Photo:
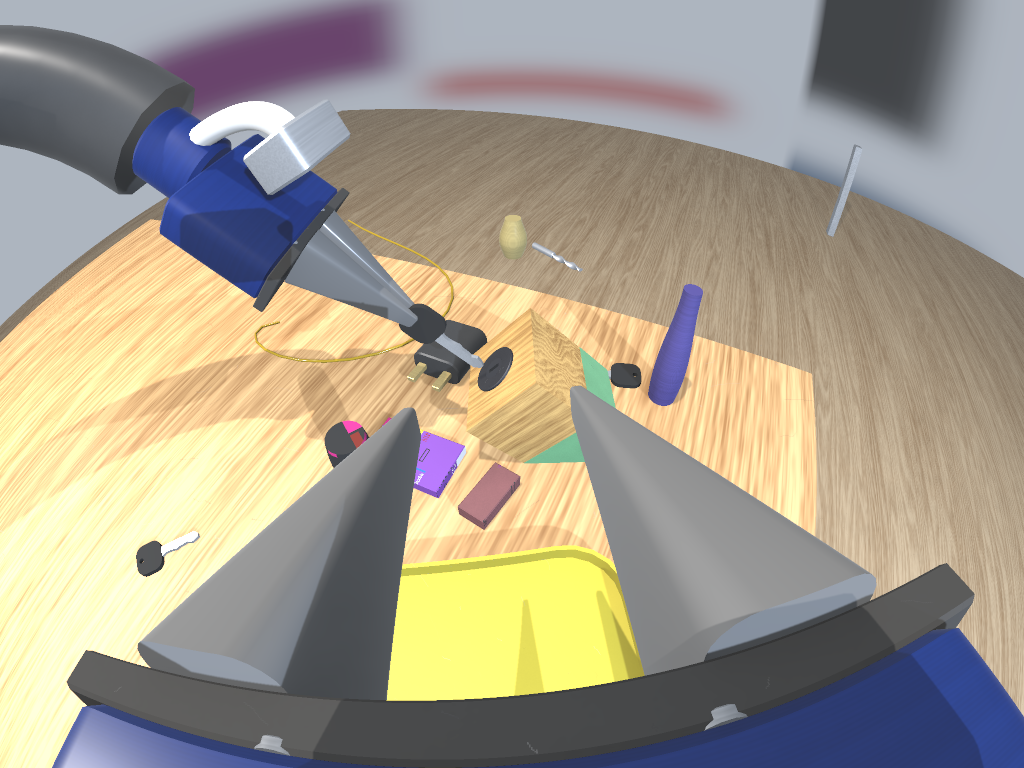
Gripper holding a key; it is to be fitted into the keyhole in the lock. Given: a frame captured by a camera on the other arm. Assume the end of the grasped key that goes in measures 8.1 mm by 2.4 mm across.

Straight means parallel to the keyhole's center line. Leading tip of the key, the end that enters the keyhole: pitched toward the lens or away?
Toward the lens
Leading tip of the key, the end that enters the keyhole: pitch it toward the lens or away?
Away
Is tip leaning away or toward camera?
toward
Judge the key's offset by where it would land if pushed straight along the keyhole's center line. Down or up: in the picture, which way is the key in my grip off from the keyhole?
down
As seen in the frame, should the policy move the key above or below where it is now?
Above
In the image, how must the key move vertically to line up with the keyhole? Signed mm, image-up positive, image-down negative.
+2.6 mm
